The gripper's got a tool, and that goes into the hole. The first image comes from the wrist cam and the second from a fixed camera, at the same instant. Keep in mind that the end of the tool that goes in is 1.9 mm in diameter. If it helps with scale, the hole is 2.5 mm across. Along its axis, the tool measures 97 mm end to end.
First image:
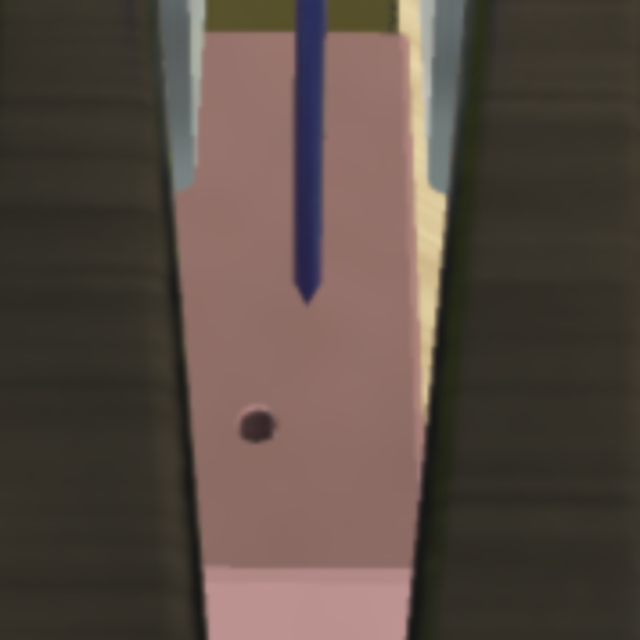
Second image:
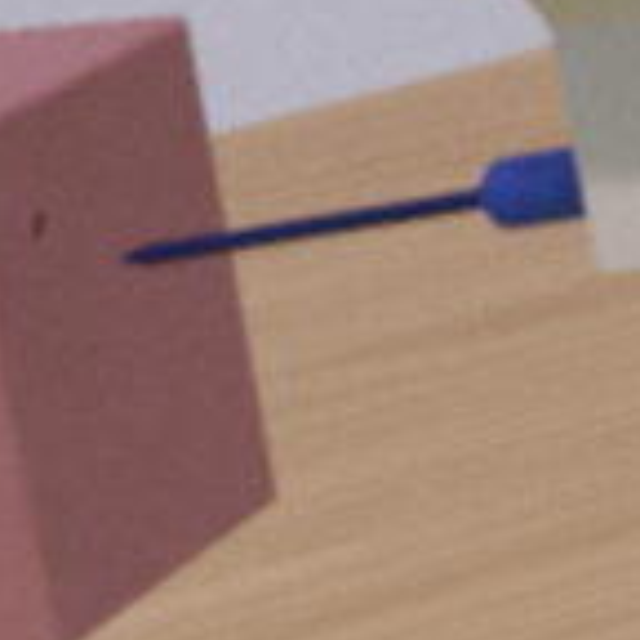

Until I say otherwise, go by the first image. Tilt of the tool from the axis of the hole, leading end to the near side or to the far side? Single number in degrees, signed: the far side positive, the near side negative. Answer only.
6
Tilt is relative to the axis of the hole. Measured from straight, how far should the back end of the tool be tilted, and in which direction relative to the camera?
6°, away from the camera
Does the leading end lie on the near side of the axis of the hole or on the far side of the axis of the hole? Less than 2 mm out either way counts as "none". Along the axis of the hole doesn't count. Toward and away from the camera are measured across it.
far side
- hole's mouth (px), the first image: (257, 424)
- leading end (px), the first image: (307, 303)
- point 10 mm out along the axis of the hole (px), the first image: (256, 327)
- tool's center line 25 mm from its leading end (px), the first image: (309, 64)
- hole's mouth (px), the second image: (42, 226)
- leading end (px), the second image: (119, 260)
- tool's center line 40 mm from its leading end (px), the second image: (527, 190)
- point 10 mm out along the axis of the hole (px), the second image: (140, 220)
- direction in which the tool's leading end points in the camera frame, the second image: [-0.87, 0.10, 0.49]
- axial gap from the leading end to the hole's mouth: 9.1 mm
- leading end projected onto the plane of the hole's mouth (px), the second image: (29, 265)
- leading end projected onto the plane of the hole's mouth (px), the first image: (306, 391)
